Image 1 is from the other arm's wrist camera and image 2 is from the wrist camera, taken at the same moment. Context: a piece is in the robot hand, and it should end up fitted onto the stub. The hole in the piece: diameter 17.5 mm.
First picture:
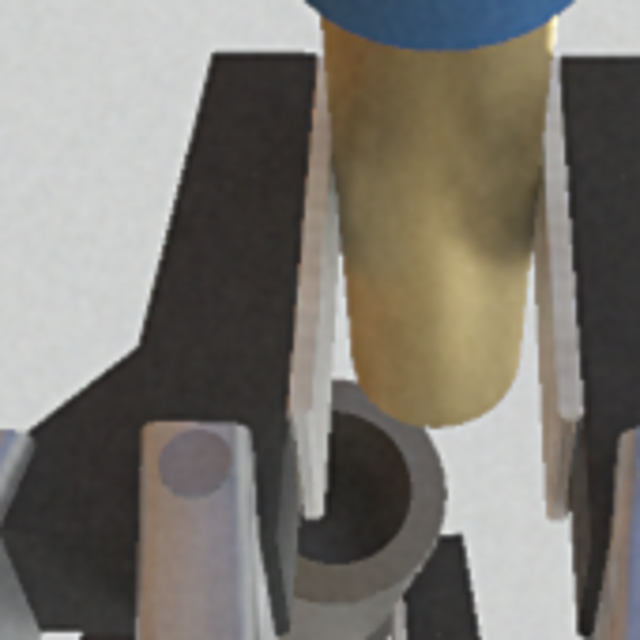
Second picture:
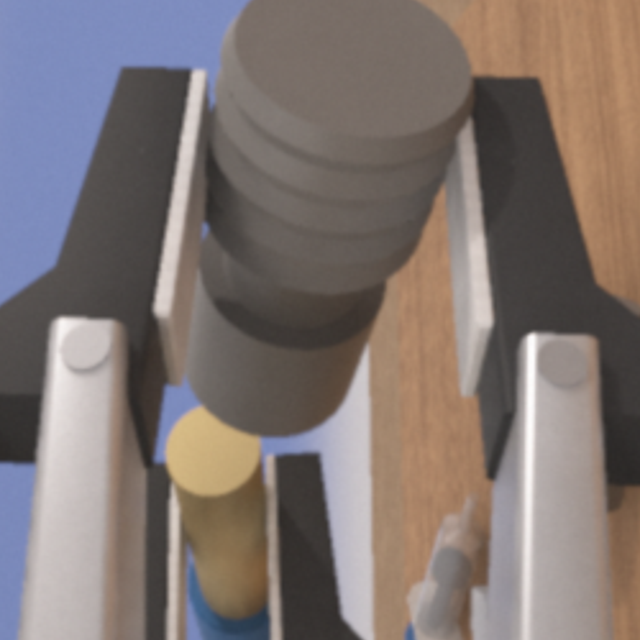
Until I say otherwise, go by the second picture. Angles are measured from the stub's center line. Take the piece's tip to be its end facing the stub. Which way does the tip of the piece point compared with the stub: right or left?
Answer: Left
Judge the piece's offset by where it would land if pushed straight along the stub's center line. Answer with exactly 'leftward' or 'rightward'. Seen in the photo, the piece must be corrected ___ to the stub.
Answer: leftward
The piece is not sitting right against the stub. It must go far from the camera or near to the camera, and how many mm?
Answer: Far from the camera, by 2.8 mm.
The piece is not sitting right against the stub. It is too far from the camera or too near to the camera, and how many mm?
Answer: Too near to the camera, by 2.8 mm.
